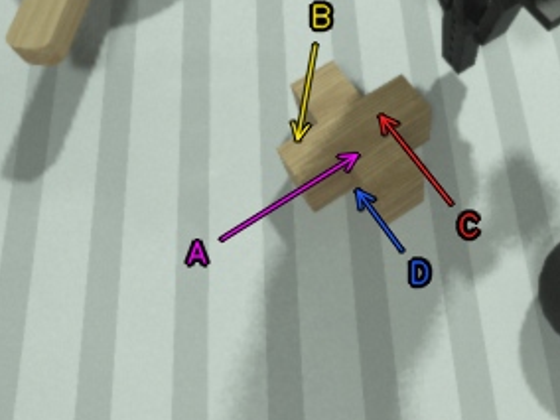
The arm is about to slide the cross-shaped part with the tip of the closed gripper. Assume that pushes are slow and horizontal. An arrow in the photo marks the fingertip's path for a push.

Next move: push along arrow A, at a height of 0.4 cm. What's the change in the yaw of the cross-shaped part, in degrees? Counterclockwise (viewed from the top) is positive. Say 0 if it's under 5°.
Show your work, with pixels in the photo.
The push goes from (221, 239) to (356, 155).
In the photo, it goes mostly right.
The center of mass is at (357, 143). Projected to the push's height, it's at (359, 154).
The push's line passes through the center of mass.
Pushing right, through the center of mass, slides it with almost no turn.
Answer: 0
